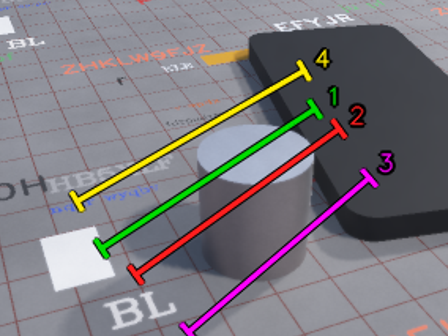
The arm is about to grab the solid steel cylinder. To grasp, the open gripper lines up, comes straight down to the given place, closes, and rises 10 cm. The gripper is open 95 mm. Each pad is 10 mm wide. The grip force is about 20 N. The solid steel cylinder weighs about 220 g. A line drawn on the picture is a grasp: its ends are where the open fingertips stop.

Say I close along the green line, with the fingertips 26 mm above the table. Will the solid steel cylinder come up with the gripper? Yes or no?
Yes
